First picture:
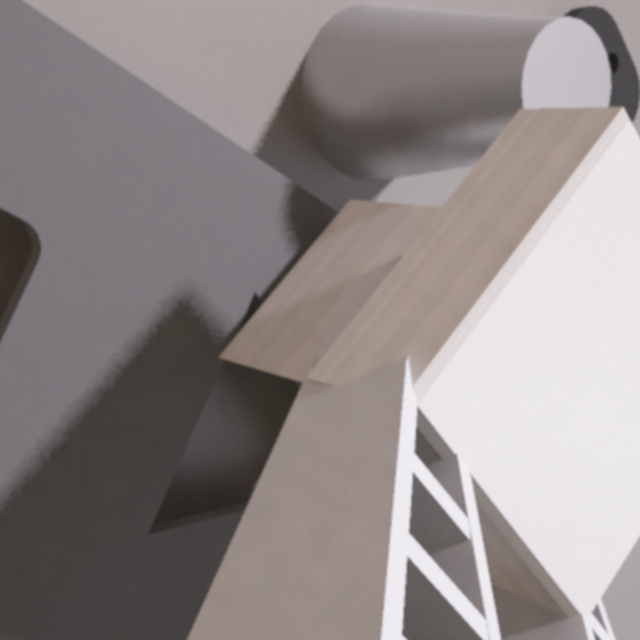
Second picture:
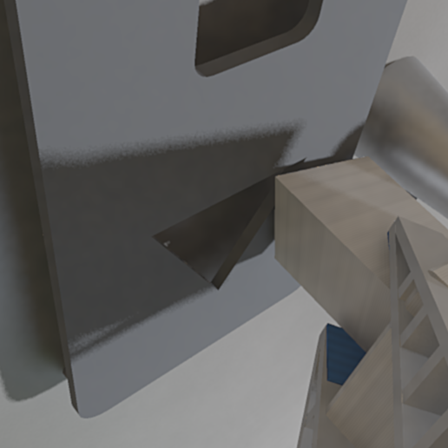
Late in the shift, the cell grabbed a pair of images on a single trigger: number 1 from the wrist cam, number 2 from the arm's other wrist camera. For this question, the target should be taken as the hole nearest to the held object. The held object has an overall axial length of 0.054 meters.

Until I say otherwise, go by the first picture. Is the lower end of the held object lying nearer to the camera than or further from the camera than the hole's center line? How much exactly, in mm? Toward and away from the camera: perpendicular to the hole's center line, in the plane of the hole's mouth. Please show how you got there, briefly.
The first picture: leading end at [315, 317], hole at [258, 436]
The second picture: leading end at [303, 195], hole at [228, 230]
Let g be the gap along the axis, d the offset away from the first picture's camera, and s the offset downward in the first picture
s ≈ -19.3 mm
In the first picture it looks 1.5 mm out along the axis: 0.6 g + 0.8 d + 0.08 s = 1.5
In the second picture it looks 5.5 mm out along the axis: 0.9 g + 0.41 d - 0.17 s = 5.5
Solving: g = 1.1 mm, d = 3.0 mm
=> Further, 3.0 mm
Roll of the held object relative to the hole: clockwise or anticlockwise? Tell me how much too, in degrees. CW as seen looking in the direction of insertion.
Clockwise, 18°
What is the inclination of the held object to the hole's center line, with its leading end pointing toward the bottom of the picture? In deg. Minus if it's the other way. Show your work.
Leading end at [315, 317]
50 mm back along its center line: [579, 374]
If it were straight, that would be at [579, 374]
The difference has a component of 0.0 px toward the top of the picture
At about 8.8 px/mm, that's 0.0 / 8.8 = 0.0 mm
Its tail end leans asin(0.0 / 50) = 0° that way
=> 0
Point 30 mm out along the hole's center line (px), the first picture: [391, 487]
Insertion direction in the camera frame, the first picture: [-0.63, -0.17, 0.76]
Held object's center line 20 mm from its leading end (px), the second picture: [367, 257]
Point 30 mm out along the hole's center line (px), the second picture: [328, 335]
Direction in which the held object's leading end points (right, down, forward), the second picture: [-0.66, -0.68, 0.30]
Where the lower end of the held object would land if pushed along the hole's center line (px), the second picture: [299, 191]
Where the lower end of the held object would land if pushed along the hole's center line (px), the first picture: [310, 315]
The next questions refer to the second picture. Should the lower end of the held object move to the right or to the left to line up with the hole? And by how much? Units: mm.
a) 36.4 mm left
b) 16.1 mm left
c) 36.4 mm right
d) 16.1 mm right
b
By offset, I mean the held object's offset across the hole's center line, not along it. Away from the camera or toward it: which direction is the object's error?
Away from the camera.
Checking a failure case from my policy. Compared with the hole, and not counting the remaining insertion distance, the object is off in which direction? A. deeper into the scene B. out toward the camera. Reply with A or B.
A
